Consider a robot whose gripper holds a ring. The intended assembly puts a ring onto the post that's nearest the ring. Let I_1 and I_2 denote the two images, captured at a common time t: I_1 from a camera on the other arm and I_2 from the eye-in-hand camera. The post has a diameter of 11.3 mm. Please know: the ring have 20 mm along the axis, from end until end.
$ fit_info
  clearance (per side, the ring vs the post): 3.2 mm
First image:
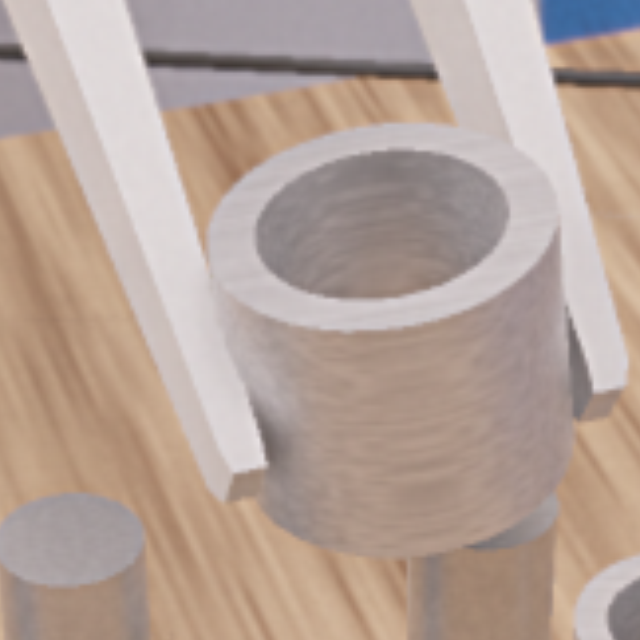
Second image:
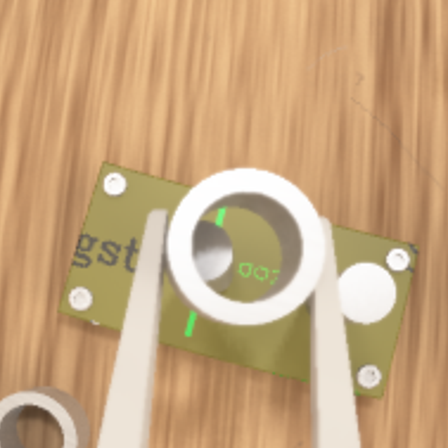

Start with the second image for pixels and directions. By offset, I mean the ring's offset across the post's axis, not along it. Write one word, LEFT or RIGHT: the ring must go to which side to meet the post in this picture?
LEFT
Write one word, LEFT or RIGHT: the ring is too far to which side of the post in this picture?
RIGHT
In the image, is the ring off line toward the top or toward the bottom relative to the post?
Toward the bottom
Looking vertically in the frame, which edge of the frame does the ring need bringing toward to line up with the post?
The top edge
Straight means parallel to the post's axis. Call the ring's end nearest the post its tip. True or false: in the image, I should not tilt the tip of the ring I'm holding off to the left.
True
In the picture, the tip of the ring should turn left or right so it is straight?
right
